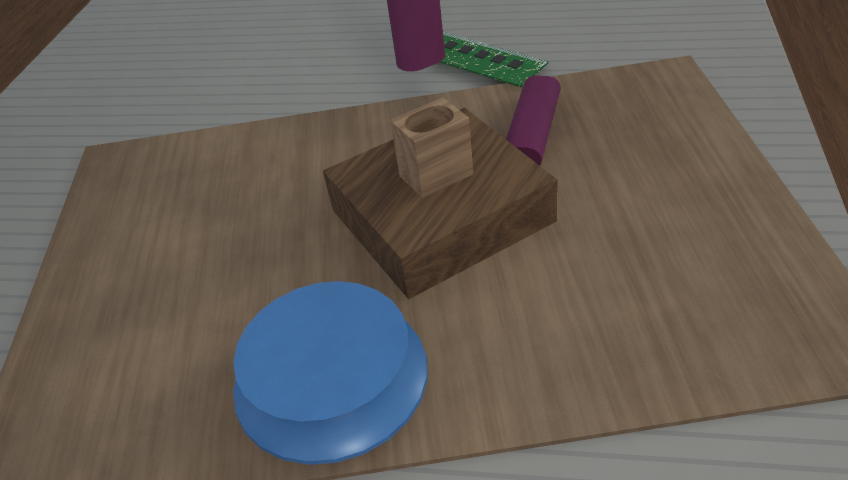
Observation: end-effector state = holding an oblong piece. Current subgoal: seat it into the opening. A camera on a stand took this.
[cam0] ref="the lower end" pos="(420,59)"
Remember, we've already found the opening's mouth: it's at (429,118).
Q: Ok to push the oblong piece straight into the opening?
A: Yes. It's lined up and straight, so guide it straight in.
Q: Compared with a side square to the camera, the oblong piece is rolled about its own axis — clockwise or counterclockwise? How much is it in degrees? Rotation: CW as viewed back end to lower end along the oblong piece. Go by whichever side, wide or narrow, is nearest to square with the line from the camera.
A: Counterclockwise, 28°
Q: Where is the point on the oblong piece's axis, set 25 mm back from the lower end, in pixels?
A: (414,9)
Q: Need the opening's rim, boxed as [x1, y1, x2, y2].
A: [404, 105, 453, 132]
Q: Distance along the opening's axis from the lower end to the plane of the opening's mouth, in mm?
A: 33.7 mm
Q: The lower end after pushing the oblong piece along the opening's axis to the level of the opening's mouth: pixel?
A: (428,119)
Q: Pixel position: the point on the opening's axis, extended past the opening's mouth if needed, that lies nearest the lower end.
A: (421,58)
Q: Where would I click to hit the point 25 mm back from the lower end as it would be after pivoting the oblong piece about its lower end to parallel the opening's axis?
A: (414,8)
